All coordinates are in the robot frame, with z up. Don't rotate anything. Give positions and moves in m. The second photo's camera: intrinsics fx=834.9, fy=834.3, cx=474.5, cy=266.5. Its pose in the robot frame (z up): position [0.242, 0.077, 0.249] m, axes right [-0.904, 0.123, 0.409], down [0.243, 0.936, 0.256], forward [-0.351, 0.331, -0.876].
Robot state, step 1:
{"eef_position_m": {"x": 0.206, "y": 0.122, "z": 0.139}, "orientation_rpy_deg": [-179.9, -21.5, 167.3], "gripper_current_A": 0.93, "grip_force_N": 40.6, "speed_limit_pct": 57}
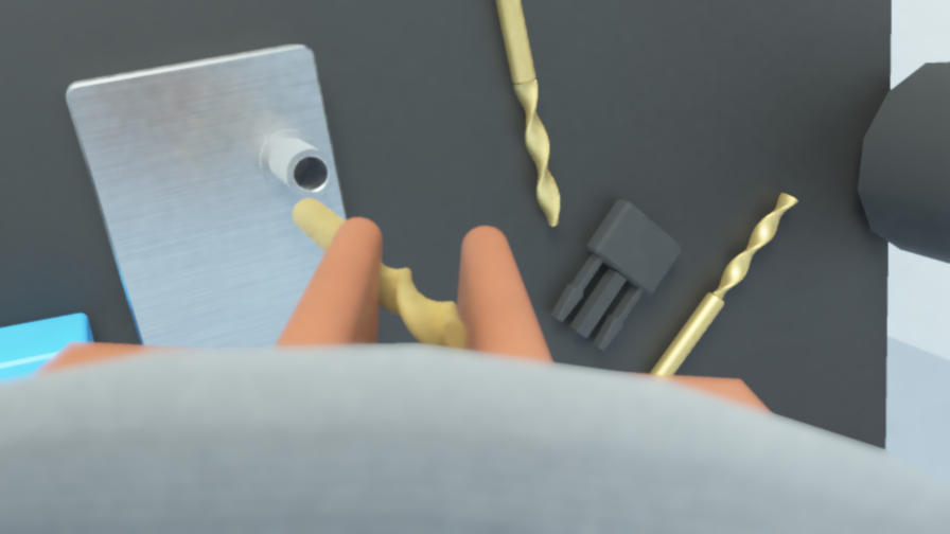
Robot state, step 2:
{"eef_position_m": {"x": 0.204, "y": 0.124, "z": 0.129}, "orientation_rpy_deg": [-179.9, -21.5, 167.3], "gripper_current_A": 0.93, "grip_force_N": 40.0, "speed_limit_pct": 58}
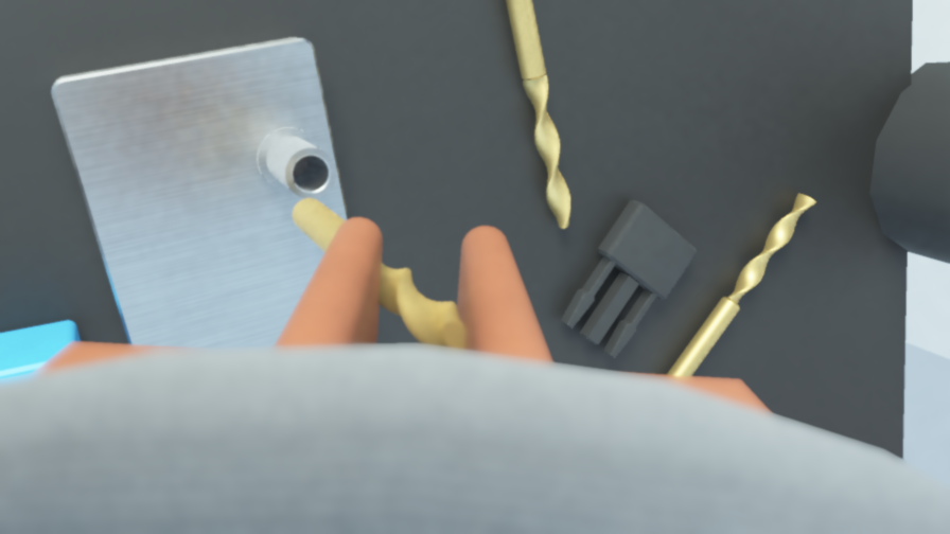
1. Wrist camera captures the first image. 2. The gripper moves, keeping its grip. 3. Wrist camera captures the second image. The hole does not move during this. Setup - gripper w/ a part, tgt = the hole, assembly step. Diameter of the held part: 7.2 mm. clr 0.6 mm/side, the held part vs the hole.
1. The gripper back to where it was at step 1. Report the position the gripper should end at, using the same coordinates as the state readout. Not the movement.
{"x": 0.206, "y": 0.122, "z": 0.139}
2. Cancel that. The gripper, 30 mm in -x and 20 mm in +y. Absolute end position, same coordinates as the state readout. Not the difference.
{"x": 0.174, "y": 0.144, "z": 0.129}
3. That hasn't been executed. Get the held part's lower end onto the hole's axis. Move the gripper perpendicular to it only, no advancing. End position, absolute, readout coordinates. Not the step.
{"x": 0.200, "y": 0.118, "z": 0.129}
